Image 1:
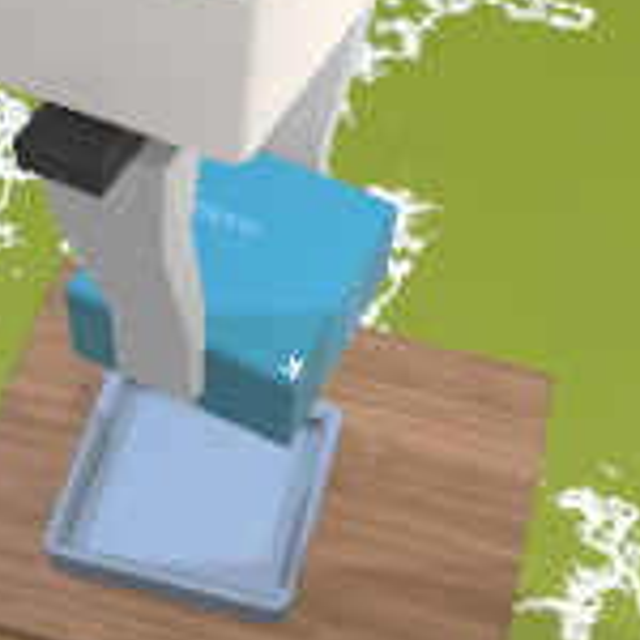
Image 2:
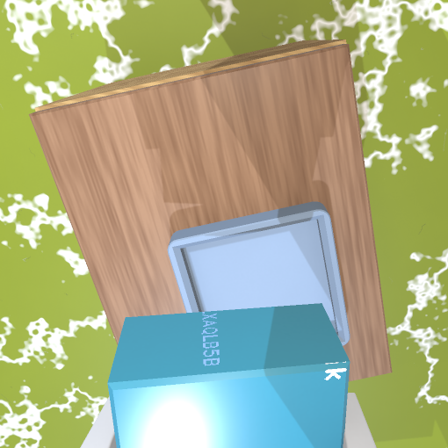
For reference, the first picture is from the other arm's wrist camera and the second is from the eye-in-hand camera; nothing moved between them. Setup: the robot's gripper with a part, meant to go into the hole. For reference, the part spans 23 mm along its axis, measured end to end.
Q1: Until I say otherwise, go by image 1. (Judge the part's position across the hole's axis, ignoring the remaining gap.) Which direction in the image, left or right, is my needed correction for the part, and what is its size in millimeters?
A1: Left, 6.1 mm

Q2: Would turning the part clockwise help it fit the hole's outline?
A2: No.

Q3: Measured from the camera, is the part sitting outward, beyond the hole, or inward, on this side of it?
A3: Outward

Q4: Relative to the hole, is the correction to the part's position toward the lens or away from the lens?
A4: Toward the lens

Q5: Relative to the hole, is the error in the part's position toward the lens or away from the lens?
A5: Away from the lens

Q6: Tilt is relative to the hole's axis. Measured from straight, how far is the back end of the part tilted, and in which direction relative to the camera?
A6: 4°, toward the camera

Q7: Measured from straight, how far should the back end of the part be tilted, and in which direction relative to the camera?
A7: 4°, away from the camera
